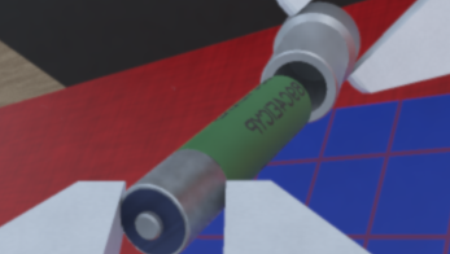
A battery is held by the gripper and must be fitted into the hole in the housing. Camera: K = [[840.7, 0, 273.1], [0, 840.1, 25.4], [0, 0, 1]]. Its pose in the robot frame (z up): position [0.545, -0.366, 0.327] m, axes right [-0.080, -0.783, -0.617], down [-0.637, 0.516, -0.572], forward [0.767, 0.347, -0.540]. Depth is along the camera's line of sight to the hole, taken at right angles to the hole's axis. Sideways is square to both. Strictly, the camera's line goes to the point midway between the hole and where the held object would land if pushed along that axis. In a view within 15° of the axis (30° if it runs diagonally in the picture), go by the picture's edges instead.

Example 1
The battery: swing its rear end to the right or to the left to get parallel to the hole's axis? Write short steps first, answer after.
Leading end at (284, 103)
30 mm back along its center line: (203, 176)
If it were straight, that would be at (246, 182)
The difference has a component of 42.2 px to the left
At about 7.13 px/mm, that's 42.2 / 7.13 = 5.9 mm
Its rear end leans asin(5.9 / 30) = 11° that way, so its leading end points to the right
=> right
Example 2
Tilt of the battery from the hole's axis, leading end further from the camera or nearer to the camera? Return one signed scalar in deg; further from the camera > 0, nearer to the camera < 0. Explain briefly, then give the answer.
Leading end at (284, 103)
30 mm back along its center line: (203, 176)
If it were straight, that would be at (246, 182)
The difference has a component of 16.3 px further from the camera
At about 6.29 px/mm, that's 16.3 / 6.29 = 2.6 mm
Its rear end leans asin(2.6 / 30) = 5° that way, so its leading end points nearer to the camera
=> -5
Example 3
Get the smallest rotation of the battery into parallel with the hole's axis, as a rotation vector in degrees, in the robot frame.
[5, -7, 9]
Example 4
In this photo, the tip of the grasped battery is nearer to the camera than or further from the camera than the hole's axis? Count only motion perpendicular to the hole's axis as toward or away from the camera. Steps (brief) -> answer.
Leading end at (284, 103), hole at (298, 87)
Gap along the axis ≈ 17.7 mm
Pushed straight in, it lands at (299, 70)
Its miss has a component of 16.5 px nearer to the camera
Scale that way ≈ 4.81 px/mm
Offset = 16.5 / 4.81 = 3.4 mm
=> nearer
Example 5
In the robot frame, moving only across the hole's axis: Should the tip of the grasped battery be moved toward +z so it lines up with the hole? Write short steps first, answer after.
Move to the right ≈ 1.2 mm, along [-0.38, -0.51, -0.77]
Move further from the camera ≈ 3.4 mm, along [-0.27, 0.86, -0.44]
z: 1.2 × -0.77 + 3.4 × -0.44 = -2.4 mm
=> no
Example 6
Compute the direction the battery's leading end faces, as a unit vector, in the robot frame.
[0.81, -0.14, -0.57]
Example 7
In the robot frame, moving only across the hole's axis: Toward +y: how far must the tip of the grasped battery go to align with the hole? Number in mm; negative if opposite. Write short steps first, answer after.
Move to the right ≈ 1.2 mm, along [-0.38, -0.51, -0.77]
Move further from the camera ≈ 3.4 mm, along [-0.27, 0.86, -0.44]
y: 1.2 × -0.51 + 3.4 × 0.86 = 2.3 mm
=> +2.3
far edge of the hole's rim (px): (287, 111)
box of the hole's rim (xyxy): [270, 60, 327, 114]
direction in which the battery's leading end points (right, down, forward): [0.39, -0.26, 0.88]
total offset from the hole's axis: 3.7 mm
